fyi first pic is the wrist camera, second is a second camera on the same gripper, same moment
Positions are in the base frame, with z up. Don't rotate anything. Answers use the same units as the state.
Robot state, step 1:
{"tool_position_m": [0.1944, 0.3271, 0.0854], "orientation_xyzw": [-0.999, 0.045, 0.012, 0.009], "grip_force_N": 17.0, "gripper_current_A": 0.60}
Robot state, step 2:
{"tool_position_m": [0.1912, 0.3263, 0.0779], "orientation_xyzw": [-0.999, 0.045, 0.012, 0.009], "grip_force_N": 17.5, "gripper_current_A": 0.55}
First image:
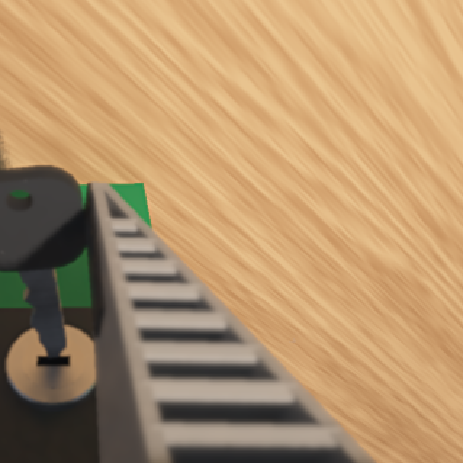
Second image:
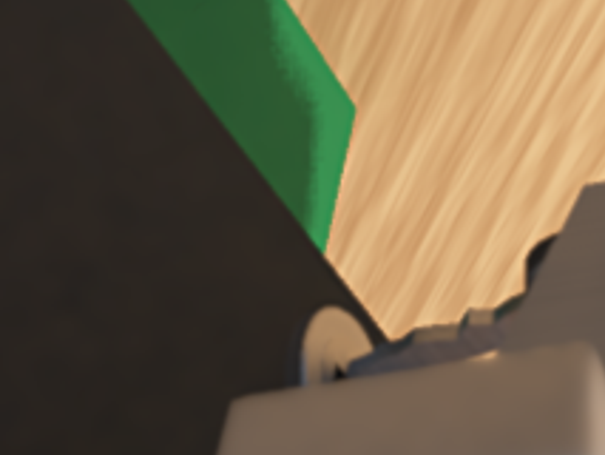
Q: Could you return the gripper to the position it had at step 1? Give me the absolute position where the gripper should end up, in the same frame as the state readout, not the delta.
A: [0.1944, 0.3271, 0.0854]
